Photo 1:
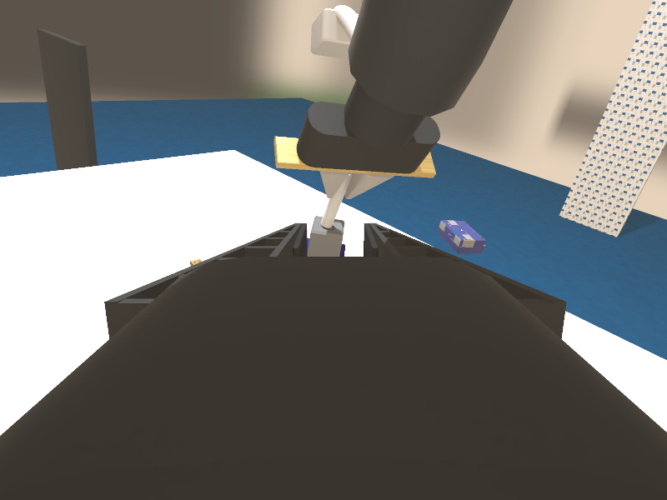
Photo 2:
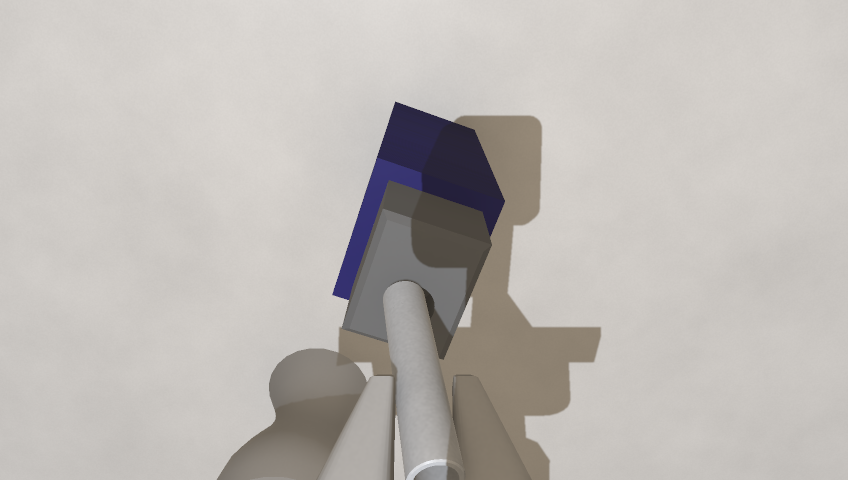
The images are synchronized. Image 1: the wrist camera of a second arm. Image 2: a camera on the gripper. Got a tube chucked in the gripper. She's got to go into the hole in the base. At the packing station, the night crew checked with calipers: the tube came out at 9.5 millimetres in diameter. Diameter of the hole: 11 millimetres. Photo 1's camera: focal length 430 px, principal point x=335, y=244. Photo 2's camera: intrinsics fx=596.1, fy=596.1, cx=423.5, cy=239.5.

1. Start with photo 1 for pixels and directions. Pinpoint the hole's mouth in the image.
x=328, y=227

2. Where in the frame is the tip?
x=326, y=224

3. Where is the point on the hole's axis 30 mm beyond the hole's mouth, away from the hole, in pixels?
x=334, y=192

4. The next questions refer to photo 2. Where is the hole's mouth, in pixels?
x=410, y=306

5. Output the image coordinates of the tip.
x=403, y=298

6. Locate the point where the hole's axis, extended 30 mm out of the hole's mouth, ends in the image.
x=407, y=382

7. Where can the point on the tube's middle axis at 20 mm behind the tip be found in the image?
x=414, y=357

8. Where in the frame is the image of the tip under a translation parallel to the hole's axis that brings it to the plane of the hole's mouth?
x=403, y=296

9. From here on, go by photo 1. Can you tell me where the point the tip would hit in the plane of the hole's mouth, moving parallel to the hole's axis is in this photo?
x=326, y=225

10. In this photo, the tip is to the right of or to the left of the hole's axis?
Left

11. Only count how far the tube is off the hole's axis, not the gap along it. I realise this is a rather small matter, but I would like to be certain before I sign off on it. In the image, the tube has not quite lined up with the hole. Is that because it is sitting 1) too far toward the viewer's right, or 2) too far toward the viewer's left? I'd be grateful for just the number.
2

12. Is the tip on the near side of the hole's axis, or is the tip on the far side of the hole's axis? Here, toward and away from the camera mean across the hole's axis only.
Far side

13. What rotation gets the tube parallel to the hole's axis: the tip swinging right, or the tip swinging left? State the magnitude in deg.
Right, 10°

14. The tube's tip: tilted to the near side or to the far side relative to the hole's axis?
Far side

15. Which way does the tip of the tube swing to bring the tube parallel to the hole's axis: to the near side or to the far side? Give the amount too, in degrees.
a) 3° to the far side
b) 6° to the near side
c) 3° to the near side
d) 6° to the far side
b

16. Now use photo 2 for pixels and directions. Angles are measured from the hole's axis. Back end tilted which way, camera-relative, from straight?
Away from the camera.

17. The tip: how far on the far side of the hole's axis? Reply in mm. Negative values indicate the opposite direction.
-2.5

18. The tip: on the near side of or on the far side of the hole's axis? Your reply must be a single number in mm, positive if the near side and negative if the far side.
+2.5
